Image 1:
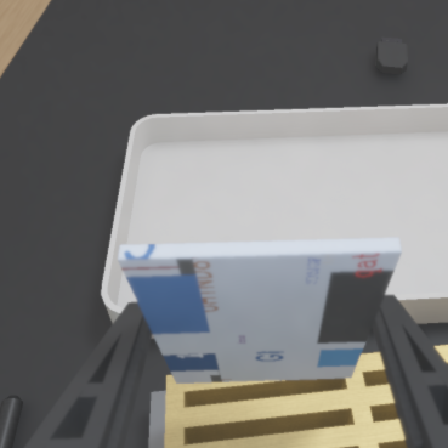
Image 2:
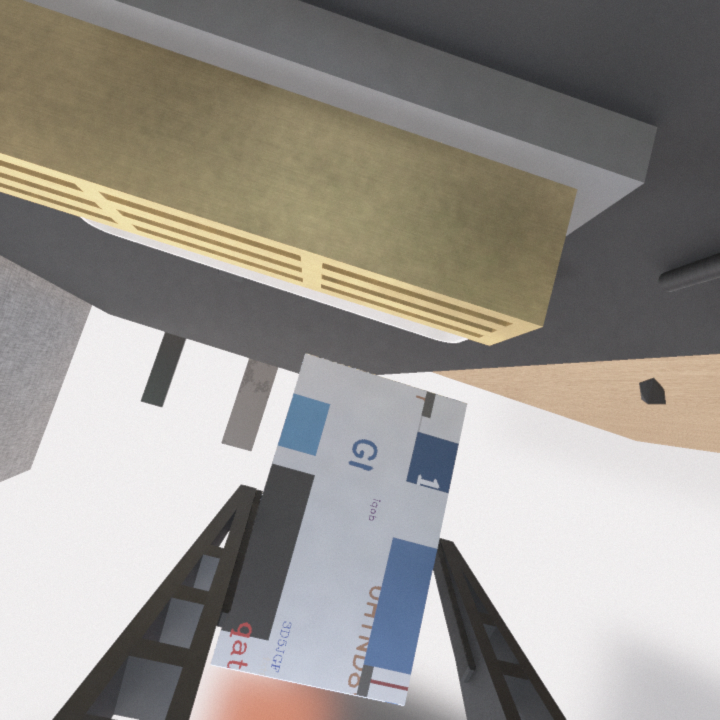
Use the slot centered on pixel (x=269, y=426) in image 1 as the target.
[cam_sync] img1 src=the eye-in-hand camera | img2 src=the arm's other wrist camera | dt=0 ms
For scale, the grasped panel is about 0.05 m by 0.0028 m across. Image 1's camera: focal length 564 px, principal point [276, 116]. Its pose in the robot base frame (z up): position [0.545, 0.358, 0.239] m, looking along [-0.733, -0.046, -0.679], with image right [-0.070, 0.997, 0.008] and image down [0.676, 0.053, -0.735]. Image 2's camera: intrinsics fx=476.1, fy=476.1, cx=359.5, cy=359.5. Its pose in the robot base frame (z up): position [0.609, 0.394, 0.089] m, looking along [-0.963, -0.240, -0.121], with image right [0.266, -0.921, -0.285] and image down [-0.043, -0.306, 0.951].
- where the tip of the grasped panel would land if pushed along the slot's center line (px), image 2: [407, 309]
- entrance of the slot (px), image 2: [409, 304]

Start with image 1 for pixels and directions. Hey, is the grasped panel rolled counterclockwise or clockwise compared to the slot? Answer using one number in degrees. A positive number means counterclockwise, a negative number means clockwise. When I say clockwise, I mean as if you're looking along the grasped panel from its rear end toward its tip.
-4

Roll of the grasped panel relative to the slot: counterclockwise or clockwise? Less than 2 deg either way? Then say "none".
clockwise
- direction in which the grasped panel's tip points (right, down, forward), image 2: [0.26, -0.93, 0.25]
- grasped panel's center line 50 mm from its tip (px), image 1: [262, 311]
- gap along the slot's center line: 21.8 mm
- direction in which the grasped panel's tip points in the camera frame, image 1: [-0.01, 0.64, 0.77]
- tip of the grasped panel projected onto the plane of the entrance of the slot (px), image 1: [264, 405]
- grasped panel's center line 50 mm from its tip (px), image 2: [342, 556]
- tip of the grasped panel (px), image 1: [264, 375]
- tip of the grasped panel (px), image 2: [387, 379]
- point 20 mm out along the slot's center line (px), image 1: [269, 400]

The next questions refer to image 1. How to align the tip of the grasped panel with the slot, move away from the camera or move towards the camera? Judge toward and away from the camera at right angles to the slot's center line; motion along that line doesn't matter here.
towards

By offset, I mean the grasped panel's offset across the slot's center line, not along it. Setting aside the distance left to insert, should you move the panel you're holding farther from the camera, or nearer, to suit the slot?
Nearer

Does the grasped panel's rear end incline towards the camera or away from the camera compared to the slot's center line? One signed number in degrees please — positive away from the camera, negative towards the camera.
-8
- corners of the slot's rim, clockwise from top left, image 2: [321, 274], [497, 330], [491, 332], [321, 278]
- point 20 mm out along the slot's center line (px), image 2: [389, 371]

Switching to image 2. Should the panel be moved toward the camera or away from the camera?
toward the camera

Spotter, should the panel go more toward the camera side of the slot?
Yes
